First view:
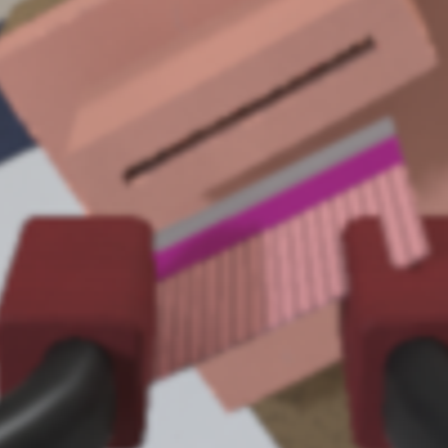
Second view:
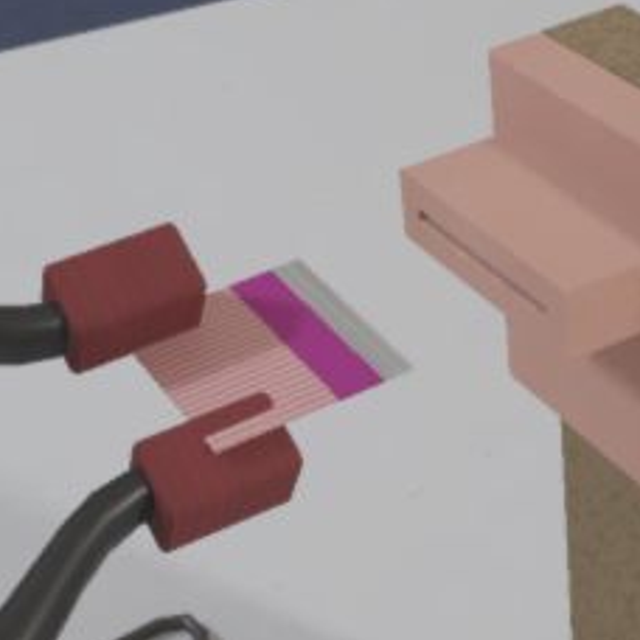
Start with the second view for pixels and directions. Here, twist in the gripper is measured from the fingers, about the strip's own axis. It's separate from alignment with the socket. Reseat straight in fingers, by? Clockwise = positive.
+29°
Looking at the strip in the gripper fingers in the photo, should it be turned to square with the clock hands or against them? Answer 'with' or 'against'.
with
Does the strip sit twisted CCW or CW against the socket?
It sits twisted 2° CW.
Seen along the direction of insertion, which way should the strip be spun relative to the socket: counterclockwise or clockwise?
It should be spun counterclockwise.
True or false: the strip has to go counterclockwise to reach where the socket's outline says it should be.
True.
